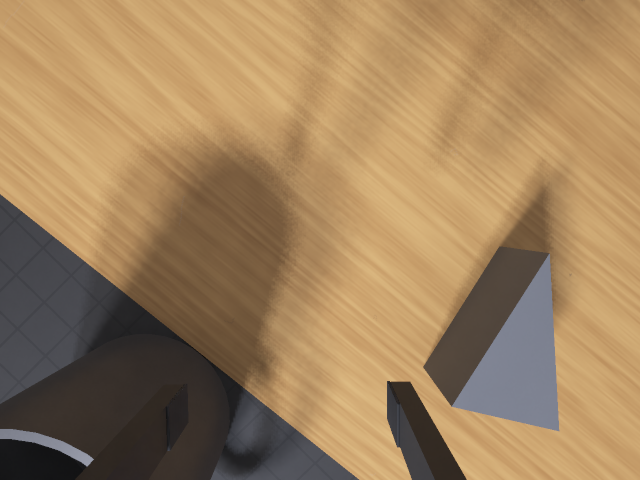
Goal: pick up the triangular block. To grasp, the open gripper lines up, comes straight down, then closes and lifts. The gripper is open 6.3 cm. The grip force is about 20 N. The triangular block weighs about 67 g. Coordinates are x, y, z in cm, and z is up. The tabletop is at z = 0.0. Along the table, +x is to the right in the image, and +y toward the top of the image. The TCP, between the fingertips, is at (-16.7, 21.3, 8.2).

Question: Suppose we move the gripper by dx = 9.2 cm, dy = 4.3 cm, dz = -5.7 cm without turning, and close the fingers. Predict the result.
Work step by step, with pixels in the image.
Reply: Open fingertips: (428, 251) and (564, 250)
Their height above the table: 2.5 cm
Way in: clear.
The fingers overlap it by 1.8 cm from their tips.
Width at the pads: 0.4 cm
Once gripped, the pads press on it about 20° from head-on.
Weight: about 67 g
Center of mass: (495, 347), 4.5 cm horizontally from the middle of where it's gripped
The pads can hold that.
Answer: It's held firmly, and lifts cleanly.
